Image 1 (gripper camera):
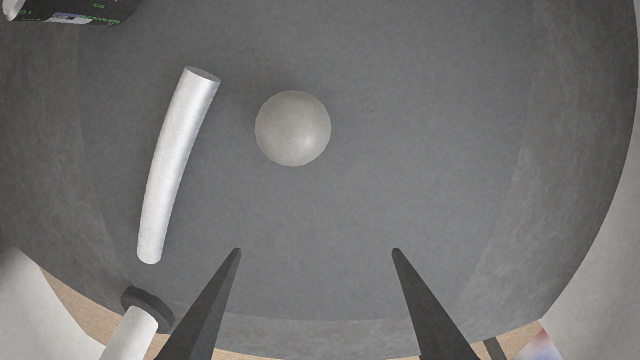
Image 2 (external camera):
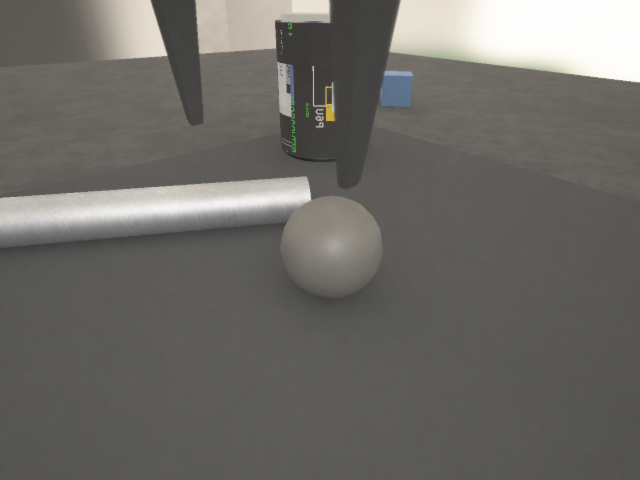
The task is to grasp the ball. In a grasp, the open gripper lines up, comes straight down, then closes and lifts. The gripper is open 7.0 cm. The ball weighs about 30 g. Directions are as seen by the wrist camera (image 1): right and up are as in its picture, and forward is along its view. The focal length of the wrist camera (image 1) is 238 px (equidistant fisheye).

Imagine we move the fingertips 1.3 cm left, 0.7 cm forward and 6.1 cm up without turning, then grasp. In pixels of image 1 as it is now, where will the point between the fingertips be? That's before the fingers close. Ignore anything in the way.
(288, 120)

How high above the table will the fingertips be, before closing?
5.1 cm

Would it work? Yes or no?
No
